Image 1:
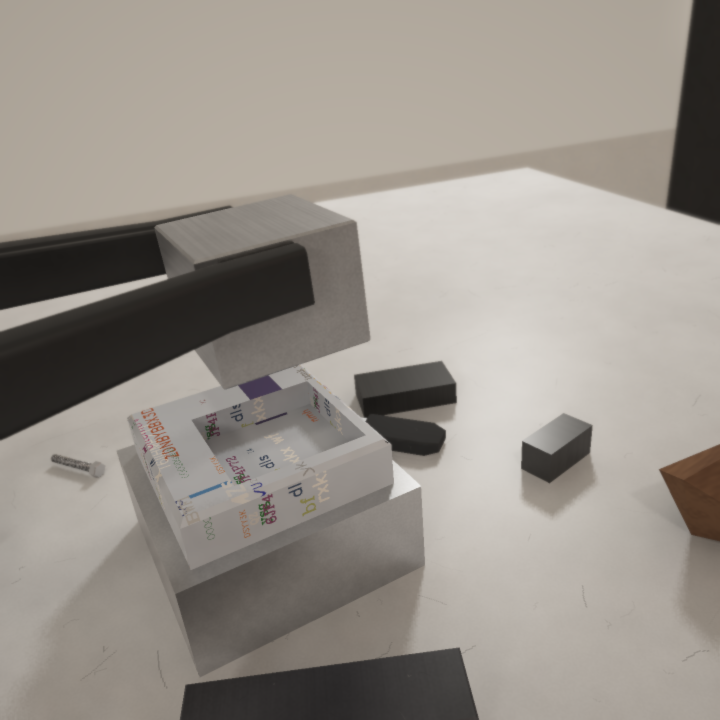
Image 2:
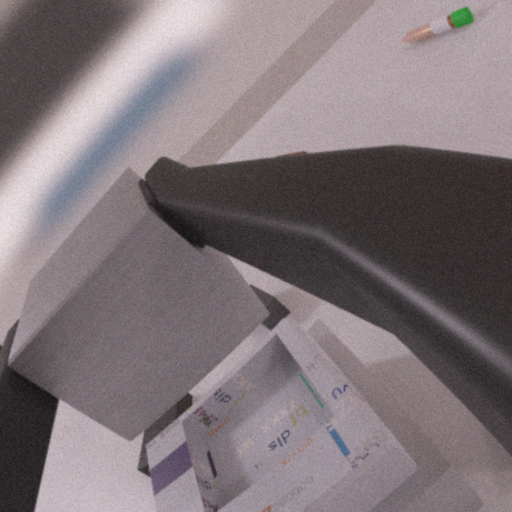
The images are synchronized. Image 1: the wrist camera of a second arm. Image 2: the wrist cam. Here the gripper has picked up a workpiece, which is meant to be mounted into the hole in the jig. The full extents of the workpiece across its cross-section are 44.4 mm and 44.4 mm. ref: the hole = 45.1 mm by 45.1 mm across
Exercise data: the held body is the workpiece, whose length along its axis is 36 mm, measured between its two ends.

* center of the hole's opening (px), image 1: x=275, y=427
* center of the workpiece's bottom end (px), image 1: x=272, y=338
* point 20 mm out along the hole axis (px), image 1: x=266, y=375
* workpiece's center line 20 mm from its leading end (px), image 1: x=260, y=276
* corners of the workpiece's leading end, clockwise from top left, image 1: x=185, y=335, x=308, y=299, x=367, y=341, x=225, y=389
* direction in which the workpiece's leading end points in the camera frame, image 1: [0.11, 0.88, 0.46]
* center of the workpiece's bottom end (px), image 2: x=182, y=334
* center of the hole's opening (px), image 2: x=246, y=420
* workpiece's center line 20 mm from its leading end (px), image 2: x=124, y=291
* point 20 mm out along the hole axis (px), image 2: x=201, y=388
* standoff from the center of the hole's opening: 36 mm
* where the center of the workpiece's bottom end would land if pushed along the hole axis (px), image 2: x=265, y=400
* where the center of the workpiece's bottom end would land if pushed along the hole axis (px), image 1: x=288, y=437
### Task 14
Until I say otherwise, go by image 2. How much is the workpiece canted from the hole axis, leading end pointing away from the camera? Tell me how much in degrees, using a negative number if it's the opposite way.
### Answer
1
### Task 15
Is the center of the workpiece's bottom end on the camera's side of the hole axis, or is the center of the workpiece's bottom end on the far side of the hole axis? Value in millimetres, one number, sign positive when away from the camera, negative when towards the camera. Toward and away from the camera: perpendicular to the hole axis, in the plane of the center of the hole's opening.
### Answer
-1
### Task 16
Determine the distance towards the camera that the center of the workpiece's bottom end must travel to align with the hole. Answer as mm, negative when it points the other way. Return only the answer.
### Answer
-1
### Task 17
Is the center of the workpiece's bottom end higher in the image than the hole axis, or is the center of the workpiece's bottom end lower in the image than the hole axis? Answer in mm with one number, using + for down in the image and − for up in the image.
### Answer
-8
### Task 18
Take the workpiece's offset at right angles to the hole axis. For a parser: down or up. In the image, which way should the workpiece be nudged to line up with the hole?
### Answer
down
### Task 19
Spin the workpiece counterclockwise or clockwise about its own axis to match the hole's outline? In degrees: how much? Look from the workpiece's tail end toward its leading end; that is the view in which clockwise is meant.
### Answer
1° counterclockwise
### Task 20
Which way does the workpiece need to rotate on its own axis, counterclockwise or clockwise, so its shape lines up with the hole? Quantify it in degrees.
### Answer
1° counterclockwise
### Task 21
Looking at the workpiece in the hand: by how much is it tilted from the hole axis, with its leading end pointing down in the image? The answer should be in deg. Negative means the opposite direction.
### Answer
-1
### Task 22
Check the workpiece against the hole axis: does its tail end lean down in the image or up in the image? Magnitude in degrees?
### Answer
1° down
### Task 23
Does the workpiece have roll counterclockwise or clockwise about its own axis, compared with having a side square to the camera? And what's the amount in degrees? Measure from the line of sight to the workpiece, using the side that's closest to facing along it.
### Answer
17° clockwise
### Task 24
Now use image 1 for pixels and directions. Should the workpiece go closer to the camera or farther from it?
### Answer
Farther
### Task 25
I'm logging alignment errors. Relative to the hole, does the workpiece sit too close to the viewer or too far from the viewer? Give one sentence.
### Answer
It sits too close to the viewer.
